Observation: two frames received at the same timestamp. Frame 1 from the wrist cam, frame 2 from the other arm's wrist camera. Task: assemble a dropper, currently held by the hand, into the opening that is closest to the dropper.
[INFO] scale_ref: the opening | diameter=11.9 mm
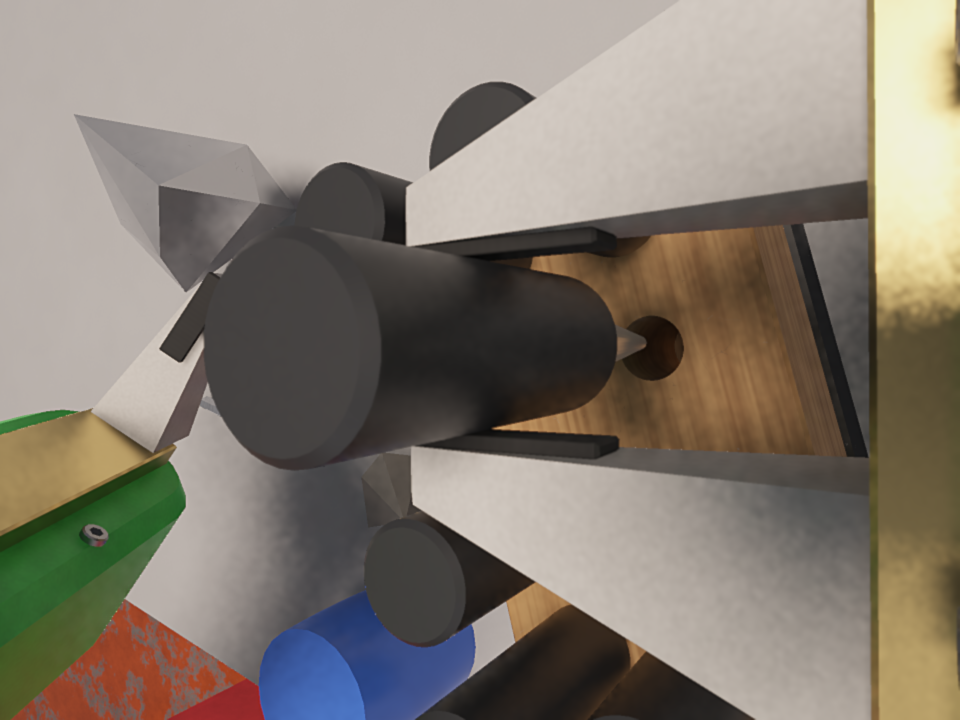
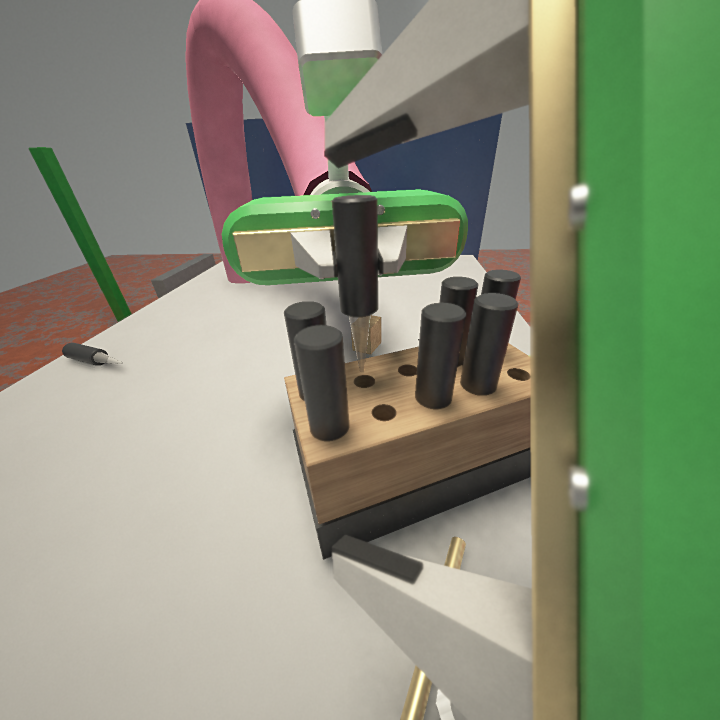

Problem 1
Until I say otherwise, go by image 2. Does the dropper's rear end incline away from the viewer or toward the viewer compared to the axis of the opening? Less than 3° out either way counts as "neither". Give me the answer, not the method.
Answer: neither
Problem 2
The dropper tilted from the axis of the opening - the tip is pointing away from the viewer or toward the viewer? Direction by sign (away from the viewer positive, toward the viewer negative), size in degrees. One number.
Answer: -0.7
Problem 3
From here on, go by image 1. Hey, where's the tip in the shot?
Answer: x=640, y=342
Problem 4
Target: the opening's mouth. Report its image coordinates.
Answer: x=651, y=348
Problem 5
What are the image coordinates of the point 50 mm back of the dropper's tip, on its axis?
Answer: x=497, y=345
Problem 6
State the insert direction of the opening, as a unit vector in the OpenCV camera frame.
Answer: [0.53, -0.03, 0.85]
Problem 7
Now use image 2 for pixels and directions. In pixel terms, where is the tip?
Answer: x=362, y=371
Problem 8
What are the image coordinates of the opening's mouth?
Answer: x=364, y=381
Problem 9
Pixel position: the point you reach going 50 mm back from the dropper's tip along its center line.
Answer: x=358, y=279
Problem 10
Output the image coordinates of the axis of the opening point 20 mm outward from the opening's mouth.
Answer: x=363, y=349
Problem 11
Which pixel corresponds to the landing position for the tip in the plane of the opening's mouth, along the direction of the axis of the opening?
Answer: x=362, y=381
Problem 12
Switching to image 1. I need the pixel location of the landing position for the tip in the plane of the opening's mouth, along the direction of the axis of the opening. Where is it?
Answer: x=651, y=342
